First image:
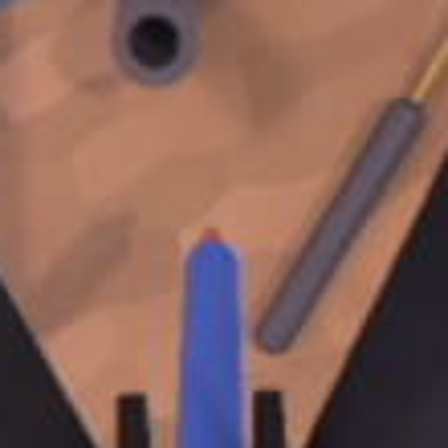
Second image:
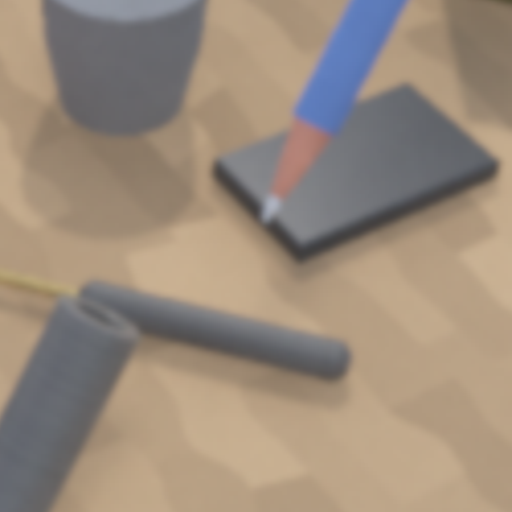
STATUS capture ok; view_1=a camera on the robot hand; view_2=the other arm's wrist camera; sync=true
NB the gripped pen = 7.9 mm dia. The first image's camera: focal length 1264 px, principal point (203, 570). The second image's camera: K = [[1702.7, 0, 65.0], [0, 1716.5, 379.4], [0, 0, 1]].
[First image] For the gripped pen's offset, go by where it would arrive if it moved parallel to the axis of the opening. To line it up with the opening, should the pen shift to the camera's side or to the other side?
the camera's side
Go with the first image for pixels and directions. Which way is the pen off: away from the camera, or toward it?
away
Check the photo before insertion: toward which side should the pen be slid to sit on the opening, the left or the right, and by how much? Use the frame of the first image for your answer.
The left, 9.4 mm
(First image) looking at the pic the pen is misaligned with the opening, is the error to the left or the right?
to the right
